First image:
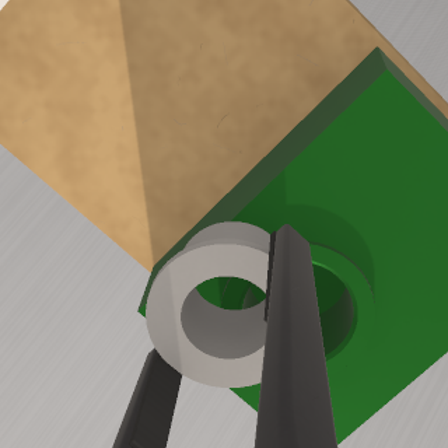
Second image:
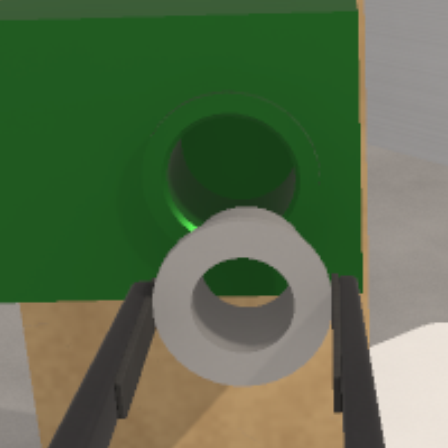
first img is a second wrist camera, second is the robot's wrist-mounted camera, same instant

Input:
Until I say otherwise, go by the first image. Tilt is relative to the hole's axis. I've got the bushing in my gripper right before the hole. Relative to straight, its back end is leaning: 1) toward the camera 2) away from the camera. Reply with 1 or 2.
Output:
2
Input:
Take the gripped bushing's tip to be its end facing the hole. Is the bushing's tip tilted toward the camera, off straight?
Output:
Yes.
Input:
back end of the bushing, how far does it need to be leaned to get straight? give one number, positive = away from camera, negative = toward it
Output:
-3°
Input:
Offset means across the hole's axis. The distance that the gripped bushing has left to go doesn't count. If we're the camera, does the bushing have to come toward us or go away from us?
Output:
away from us
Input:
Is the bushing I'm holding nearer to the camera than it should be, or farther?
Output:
It's nearer than it should be.
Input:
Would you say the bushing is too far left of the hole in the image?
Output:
Yes
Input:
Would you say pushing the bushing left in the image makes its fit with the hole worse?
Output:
Yes
